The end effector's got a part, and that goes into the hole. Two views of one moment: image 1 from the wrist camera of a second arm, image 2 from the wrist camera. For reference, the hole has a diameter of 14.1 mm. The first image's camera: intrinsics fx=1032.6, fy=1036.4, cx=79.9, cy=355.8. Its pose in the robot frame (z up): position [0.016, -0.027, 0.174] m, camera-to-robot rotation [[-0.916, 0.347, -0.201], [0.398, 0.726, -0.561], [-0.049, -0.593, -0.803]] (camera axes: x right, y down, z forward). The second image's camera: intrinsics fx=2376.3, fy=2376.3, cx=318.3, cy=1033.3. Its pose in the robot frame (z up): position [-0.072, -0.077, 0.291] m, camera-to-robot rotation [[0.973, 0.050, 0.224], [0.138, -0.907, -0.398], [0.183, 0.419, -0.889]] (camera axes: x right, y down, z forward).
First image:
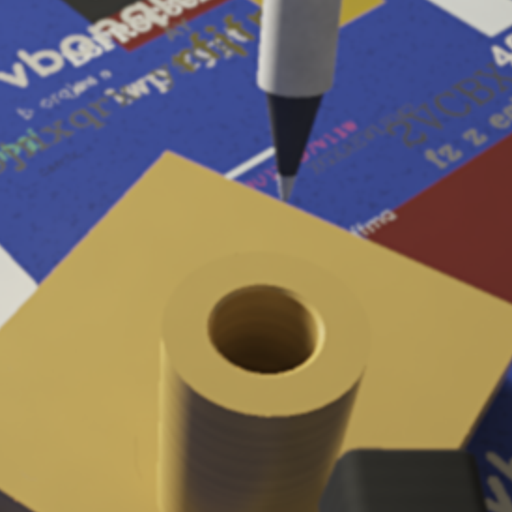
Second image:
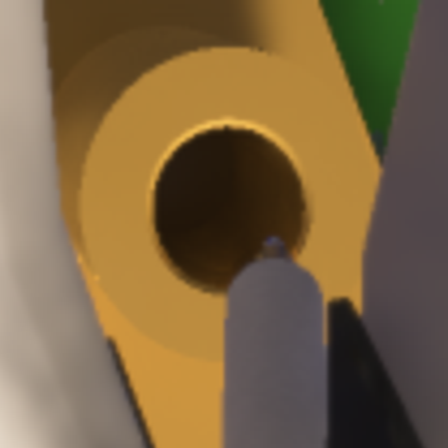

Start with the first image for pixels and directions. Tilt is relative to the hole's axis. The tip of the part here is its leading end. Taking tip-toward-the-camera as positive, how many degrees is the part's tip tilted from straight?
16.5 degrees
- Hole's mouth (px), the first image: (265, 328)
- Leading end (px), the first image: (284, 200)
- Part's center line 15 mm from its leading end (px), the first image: (296, 72)
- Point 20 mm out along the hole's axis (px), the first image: (281, 222)
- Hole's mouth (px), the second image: (229, 209)
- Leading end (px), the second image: (274, 240)
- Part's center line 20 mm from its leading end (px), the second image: (275, 338)
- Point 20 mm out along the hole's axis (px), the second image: (265, 235)
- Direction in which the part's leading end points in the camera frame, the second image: [-0.02, -0.63, 0.78]
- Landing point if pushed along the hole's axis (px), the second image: (231, 208)
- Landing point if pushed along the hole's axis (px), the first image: (264, 329)
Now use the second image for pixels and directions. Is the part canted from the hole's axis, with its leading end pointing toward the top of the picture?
Yes
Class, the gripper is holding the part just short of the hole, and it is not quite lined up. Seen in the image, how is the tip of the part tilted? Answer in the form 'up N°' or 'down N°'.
up 13.9°
